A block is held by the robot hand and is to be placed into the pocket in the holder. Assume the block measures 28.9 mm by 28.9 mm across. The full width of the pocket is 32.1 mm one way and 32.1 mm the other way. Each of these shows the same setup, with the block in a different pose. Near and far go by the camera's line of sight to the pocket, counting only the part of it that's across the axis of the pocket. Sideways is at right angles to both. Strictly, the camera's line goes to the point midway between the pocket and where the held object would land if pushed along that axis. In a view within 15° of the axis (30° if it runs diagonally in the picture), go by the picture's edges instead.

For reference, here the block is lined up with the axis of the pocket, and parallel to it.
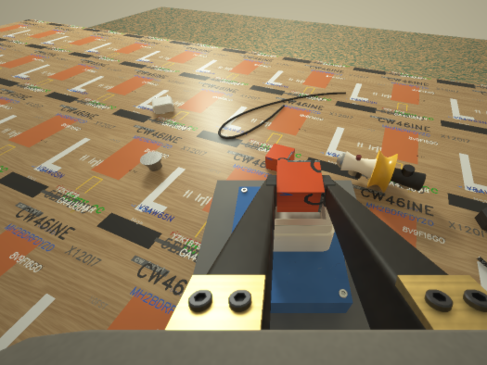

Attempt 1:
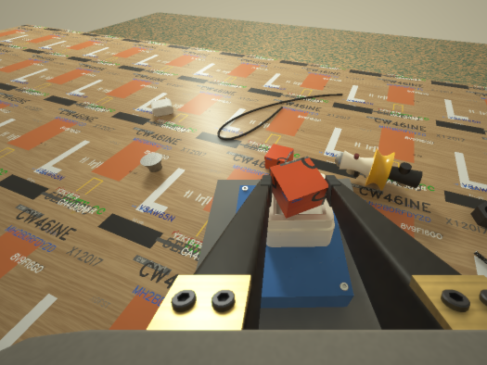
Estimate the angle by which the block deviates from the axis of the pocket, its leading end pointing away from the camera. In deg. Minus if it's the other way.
6
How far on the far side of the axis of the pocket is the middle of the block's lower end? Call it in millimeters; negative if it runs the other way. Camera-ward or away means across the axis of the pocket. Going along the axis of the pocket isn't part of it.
-4
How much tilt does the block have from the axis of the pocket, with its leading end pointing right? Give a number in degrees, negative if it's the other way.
-5
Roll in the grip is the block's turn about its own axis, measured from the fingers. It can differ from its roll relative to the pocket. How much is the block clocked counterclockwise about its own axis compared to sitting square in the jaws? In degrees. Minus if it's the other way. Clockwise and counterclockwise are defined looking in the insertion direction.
25
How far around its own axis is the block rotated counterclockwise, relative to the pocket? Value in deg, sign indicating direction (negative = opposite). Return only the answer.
24
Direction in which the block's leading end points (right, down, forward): [-0.07, 0.61, 0.79]
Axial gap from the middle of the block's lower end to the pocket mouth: 4 mm

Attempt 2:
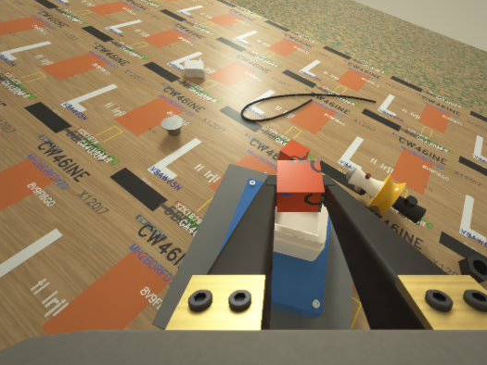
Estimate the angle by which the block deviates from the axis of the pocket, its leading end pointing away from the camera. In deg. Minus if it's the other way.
-3
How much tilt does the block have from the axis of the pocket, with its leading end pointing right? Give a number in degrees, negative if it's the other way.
10
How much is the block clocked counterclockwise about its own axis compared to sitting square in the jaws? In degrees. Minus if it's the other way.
0
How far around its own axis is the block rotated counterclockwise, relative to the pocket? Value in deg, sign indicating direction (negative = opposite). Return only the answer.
12
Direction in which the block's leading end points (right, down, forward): [0.00, 0.68, 0.73]
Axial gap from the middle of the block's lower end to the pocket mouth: 16 mm

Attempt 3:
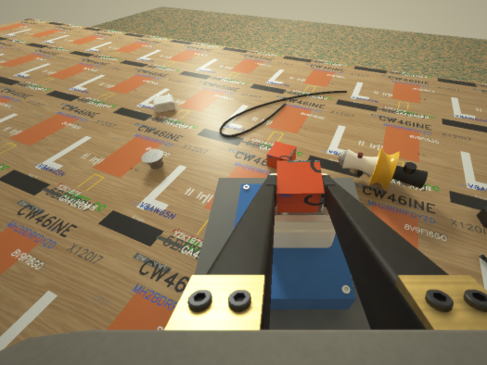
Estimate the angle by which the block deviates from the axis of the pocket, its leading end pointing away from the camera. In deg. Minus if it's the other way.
2
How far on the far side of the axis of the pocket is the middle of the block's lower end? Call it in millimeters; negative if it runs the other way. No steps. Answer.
-2
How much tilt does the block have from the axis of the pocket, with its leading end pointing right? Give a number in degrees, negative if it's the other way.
1
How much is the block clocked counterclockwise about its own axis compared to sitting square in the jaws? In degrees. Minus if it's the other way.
0
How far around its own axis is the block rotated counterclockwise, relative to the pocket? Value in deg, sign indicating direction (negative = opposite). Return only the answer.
0
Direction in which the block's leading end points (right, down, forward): [0.02, 0.65, 0.76]
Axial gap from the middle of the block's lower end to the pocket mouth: 1 mm

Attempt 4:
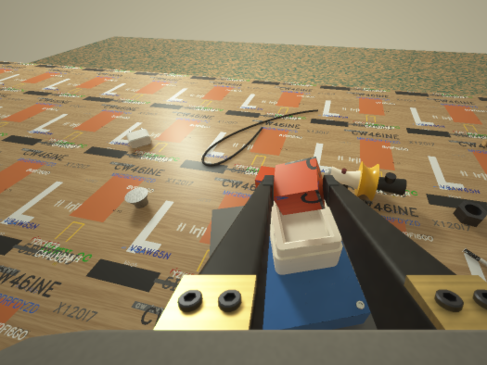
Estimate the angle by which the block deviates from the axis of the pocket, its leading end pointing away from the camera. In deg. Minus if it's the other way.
7
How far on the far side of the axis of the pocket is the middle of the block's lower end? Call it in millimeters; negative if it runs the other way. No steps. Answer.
6
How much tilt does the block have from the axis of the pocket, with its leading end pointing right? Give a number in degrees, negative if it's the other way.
18
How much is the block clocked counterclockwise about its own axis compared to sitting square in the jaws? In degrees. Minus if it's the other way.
-3
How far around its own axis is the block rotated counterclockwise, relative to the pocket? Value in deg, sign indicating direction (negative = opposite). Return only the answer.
-13
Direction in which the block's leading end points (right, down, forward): [0.33, 0.63, 0.70]
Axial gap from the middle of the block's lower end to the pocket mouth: 20 mm

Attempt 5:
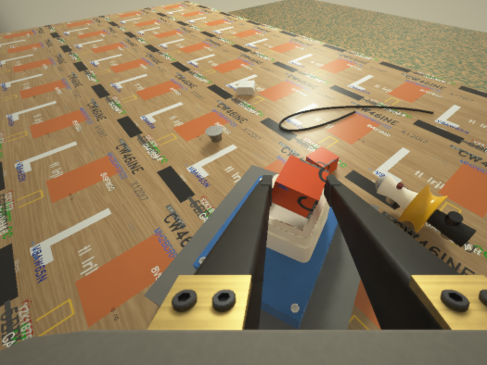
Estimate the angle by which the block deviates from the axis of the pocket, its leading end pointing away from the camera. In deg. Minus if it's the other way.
0
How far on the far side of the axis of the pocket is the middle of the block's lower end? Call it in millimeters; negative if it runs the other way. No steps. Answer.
2
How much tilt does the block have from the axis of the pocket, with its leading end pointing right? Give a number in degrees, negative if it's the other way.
-14
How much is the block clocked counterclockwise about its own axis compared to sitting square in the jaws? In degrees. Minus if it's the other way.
-21
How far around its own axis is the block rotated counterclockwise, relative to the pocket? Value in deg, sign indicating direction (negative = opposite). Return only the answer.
5
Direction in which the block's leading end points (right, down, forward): [-0.22, 0.64, 0.73]
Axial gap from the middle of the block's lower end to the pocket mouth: 6 mm

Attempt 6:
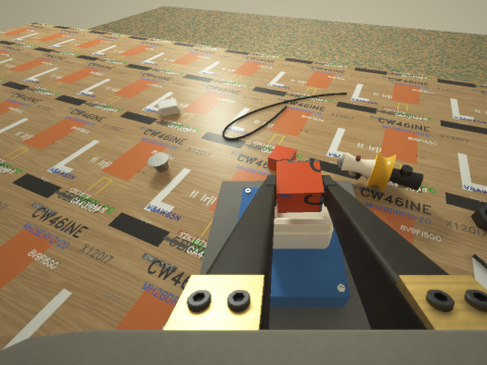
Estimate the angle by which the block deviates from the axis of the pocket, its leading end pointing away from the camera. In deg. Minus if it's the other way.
1
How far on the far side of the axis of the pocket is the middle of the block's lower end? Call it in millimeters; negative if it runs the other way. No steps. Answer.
-6
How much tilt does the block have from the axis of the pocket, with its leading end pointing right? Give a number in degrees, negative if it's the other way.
2
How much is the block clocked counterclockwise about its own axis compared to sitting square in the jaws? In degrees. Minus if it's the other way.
0
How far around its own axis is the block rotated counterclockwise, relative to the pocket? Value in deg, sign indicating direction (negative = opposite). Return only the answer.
0
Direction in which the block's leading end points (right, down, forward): [0.05, 0.66, 0.75]
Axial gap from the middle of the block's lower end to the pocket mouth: 11 mm

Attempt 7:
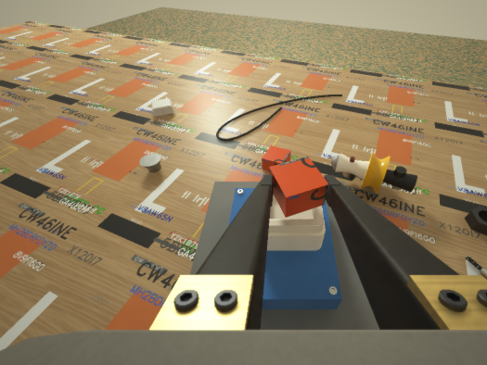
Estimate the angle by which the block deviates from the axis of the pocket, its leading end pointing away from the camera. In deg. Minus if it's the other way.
0
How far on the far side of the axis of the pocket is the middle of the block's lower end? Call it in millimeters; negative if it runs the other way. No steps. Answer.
-4
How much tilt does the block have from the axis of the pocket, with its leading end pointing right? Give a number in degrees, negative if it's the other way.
0
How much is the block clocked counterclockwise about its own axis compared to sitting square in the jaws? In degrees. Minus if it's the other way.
22
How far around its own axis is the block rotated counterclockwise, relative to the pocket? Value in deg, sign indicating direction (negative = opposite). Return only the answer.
22
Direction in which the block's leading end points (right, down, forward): [0.00, 0.68, 0.73]
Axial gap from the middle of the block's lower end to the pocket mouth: 9 mm
